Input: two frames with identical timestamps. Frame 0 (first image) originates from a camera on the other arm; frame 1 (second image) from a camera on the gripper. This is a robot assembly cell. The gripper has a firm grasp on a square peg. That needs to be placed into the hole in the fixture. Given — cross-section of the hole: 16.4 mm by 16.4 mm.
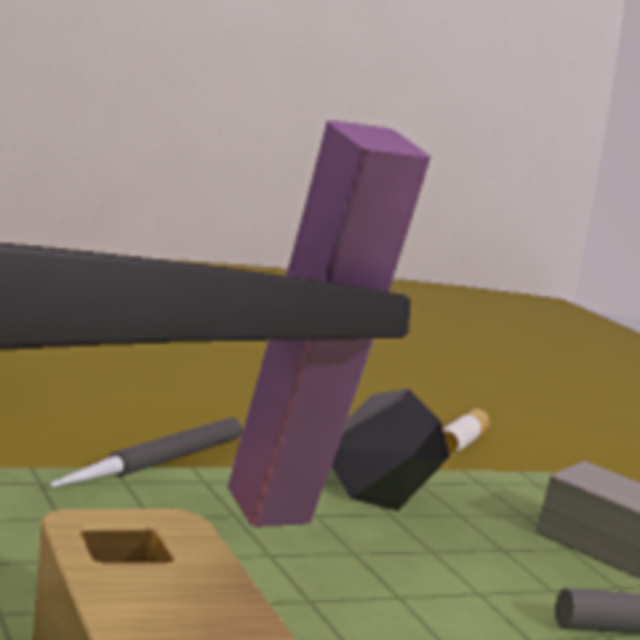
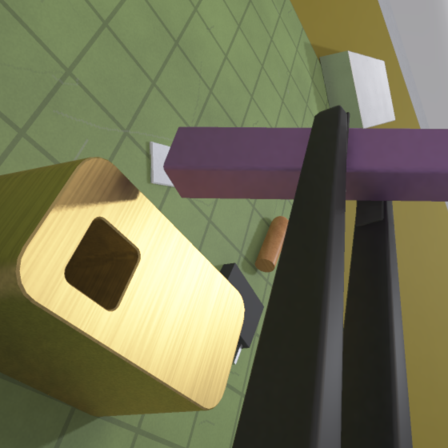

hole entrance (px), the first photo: (126, 544)
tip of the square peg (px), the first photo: (269, 503)
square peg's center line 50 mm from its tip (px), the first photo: (335, 287)
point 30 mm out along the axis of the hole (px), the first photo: (143, 401)
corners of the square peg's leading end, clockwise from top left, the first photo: (225, 484), (285, 481), (313, 524), (251, 527)
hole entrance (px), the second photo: (106, 263)
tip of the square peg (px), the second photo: (181, 162)
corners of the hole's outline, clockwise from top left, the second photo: (98, 213), (142, 253), (114, 313), (61, 276)
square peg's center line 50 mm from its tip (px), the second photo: (368, 164)
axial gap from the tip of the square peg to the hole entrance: 0.88 cm
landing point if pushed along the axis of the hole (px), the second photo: (153, 167)
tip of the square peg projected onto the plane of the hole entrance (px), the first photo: (262, 542)
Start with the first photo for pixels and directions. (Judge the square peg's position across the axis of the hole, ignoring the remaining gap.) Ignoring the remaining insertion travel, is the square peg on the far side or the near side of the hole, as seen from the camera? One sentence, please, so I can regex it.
It is on the far side.
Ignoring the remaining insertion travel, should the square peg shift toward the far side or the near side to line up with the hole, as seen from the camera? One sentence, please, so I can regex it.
It should shift toward the near side.
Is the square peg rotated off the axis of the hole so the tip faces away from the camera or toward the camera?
away
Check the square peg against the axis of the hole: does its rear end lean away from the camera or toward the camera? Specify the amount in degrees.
toward, 14°
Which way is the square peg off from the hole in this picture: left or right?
right
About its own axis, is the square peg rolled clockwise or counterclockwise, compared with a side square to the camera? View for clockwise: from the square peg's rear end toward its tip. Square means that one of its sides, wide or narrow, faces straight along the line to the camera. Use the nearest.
counterclockwise
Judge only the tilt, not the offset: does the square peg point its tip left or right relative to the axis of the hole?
left
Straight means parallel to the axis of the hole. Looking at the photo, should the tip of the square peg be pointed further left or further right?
It should be pointed further right.
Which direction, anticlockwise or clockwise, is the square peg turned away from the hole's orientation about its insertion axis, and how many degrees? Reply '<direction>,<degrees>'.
anticlockwise,6
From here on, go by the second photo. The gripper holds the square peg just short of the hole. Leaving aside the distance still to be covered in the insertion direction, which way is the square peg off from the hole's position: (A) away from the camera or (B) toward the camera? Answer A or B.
A
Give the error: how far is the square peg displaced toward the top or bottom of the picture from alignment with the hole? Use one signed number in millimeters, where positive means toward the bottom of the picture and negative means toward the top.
-21.5 mm
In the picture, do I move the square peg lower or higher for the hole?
Move it lower in the picture.
